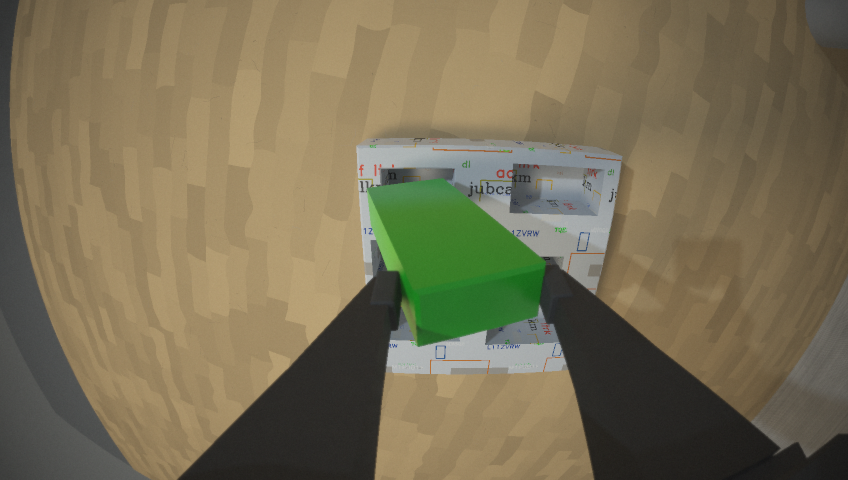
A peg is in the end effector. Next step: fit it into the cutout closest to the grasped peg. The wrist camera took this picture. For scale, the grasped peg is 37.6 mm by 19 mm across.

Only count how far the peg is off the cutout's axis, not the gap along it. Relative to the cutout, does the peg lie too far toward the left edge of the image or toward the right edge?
It lies too far toward the left edge.

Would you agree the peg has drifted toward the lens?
No

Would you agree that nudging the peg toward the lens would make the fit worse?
No

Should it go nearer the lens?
Yes

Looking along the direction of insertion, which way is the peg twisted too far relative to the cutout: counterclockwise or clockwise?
counterclockwise

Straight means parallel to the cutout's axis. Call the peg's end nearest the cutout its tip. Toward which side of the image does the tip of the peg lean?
Left

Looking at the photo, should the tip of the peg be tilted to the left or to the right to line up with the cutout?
To the right.

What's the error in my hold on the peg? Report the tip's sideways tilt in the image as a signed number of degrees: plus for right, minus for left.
-18°
